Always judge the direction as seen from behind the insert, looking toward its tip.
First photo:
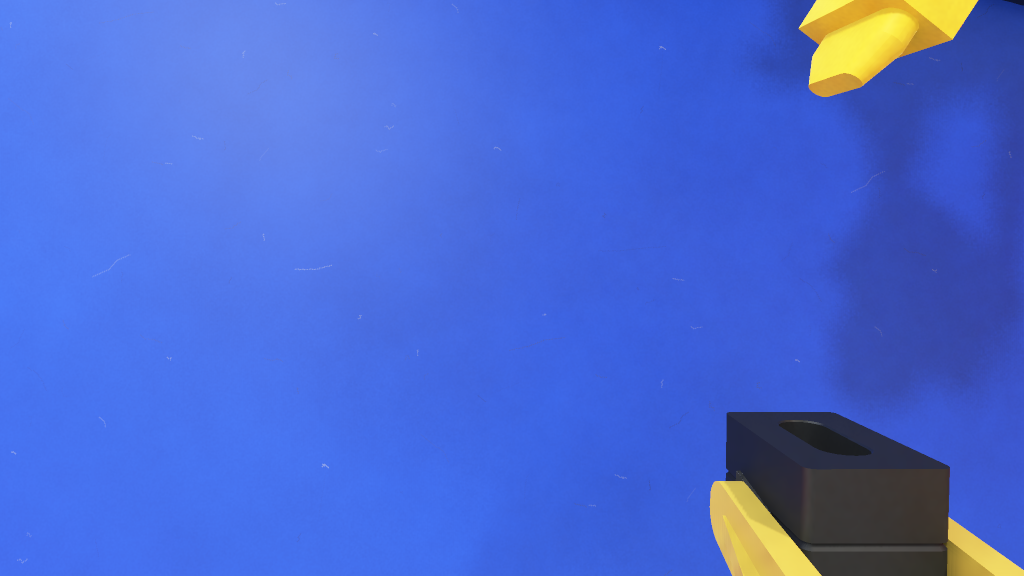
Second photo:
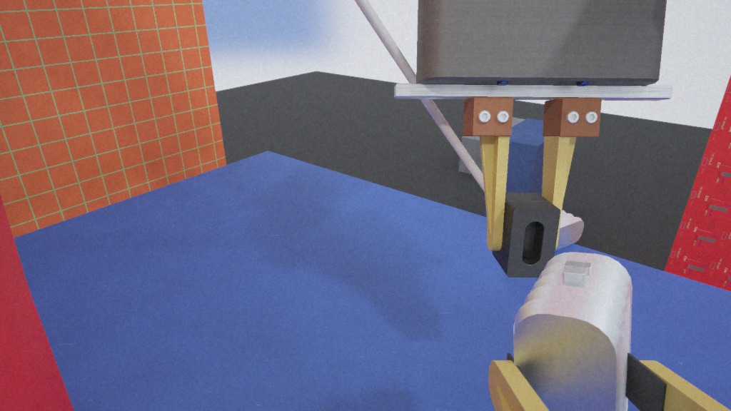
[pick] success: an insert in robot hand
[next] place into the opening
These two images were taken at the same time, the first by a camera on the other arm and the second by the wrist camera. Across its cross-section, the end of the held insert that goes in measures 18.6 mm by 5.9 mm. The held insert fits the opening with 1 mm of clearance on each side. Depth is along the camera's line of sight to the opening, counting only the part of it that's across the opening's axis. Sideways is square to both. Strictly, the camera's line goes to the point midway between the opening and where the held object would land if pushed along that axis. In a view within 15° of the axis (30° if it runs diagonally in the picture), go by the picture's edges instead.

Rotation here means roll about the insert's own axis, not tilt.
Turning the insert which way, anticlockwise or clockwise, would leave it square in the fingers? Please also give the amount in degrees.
Clockwise, 7.4°
